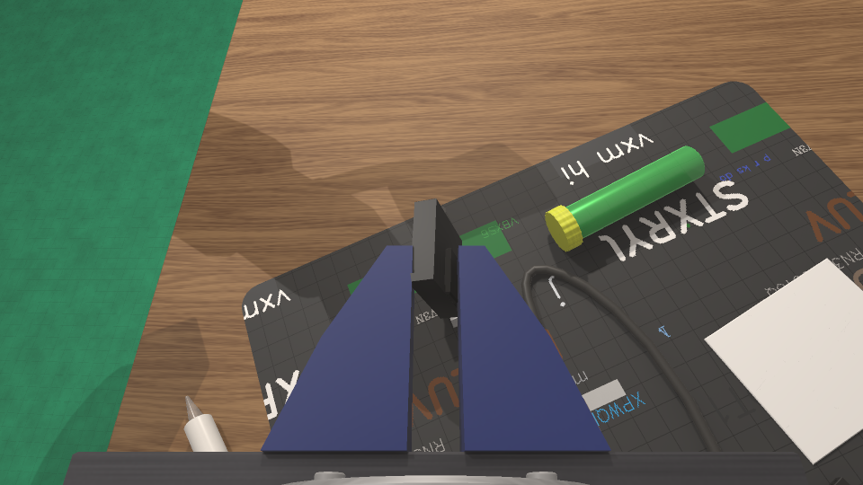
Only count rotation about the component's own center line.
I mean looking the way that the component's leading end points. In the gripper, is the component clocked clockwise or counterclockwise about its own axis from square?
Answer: counterclockwise
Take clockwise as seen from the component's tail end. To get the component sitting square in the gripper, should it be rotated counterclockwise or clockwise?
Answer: clockwise
